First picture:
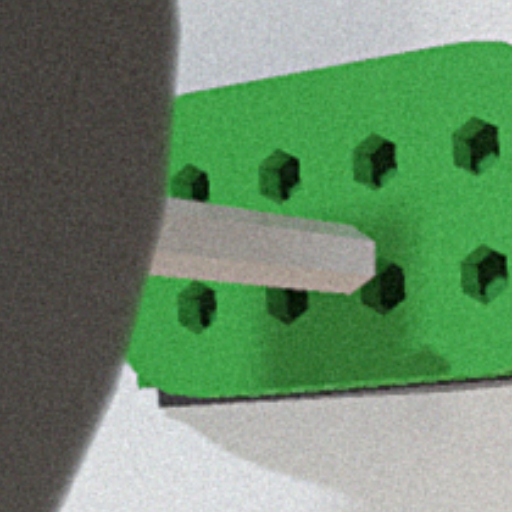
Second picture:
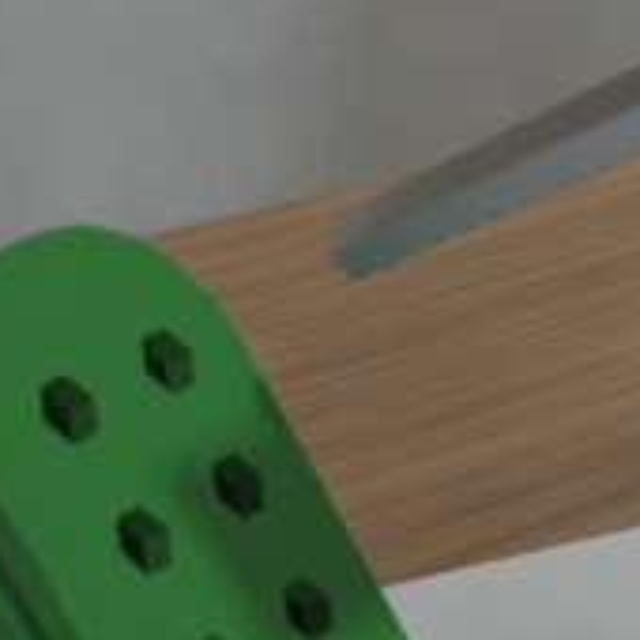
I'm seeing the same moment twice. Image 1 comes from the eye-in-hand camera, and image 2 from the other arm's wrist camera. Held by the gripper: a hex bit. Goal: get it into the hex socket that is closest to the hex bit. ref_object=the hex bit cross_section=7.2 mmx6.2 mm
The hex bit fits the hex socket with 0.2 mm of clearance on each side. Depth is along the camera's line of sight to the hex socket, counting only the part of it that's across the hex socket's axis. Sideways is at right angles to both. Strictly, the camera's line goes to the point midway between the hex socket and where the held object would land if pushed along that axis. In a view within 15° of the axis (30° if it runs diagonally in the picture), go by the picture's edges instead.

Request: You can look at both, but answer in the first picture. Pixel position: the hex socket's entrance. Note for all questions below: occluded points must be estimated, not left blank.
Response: (484, 274)
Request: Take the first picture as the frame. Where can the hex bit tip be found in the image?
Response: (353, 259)
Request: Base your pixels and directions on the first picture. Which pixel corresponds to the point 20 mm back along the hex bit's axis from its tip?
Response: (214, 242)
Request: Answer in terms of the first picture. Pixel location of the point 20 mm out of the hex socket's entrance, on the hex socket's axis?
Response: (394, 264)
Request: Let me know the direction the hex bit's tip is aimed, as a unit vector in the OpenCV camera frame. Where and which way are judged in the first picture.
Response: [0.49, 0.02, 0.87]
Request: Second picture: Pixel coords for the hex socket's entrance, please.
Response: (168, 361)
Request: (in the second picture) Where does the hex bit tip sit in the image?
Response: (348, 247)
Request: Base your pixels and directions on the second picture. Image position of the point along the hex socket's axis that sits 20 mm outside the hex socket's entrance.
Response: (293, 281)
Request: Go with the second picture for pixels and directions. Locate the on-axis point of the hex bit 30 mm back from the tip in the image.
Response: (593, 131)
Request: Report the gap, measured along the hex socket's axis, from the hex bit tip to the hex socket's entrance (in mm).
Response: 27.9 mm
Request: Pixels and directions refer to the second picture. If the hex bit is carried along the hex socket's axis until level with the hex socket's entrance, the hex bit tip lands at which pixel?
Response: (168, 361)
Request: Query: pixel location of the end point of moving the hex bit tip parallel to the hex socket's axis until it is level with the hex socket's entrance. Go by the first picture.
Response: (483, 274)
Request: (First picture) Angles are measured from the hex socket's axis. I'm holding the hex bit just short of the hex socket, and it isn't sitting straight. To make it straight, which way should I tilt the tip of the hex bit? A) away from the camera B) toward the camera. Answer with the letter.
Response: A
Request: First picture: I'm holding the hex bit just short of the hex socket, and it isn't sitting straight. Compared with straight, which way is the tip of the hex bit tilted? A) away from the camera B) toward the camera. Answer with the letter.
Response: B
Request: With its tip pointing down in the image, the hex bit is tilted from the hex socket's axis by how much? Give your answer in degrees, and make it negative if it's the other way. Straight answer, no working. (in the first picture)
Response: 1
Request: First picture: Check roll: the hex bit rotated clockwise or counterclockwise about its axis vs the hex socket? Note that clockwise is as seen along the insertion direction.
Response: clockwise
